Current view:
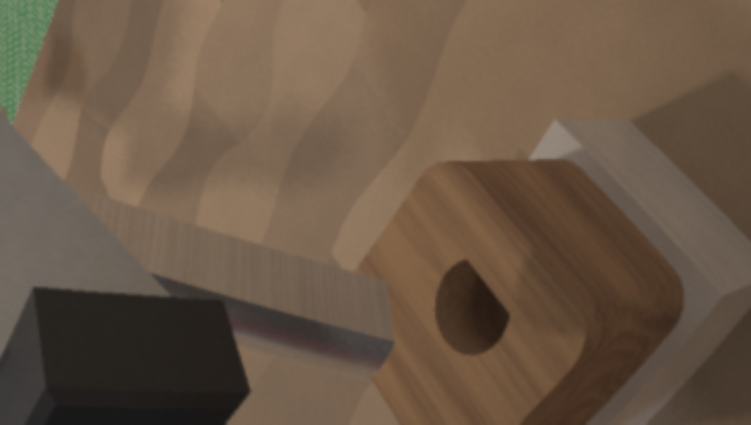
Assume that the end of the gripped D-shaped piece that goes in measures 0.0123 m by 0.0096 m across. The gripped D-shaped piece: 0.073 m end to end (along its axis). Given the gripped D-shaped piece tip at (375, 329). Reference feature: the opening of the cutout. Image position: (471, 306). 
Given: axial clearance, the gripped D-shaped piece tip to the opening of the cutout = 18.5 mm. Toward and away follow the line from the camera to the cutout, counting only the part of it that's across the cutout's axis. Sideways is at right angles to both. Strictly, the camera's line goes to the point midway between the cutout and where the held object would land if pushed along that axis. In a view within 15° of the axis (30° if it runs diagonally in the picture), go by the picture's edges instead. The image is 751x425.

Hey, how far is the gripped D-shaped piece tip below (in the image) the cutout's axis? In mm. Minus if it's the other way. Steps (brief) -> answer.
Tip at (375, 329), cutout at (471, 306)
Gap along the axis ≈ 18.5 mm
Pushed straight in, it lands at (466, 313)
Its miss has a component of 5.5 px down in the image
Scale that way ≈ 7.48 px/mm
Offset = 5.5 / 7.48 = 0.7 mm
Final answer: 0.7
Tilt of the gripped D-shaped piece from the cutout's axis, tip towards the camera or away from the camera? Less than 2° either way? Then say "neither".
towards
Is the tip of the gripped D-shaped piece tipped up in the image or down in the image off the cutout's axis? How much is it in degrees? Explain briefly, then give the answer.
Tip at (375, 329)
30 mm back along its center line: (145, 263)
If it were straight, that would be at (173, 354)
The difference has a component of 97.6 px up in the image
At about 9.18 px/mm, that's 97.6 / 9.18 = 10.6 mm
Its rear end leans asin(10.6 / 30) = 21° that way, so its tip points down in the image
Final answer: down, 21°
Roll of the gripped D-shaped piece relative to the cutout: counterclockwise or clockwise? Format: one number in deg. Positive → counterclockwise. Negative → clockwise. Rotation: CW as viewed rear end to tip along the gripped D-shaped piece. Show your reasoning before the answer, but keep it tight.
Across its tip, its midline runs from (356, 354) to (396, 302)
Matched to the cutout, that would run from (356, 355) to (395, 301)
So it's rolled about 2° clockwise
Final answer: -2
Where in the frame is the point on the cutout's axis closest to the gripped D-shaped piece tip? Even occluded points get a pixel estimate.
(380, 322)
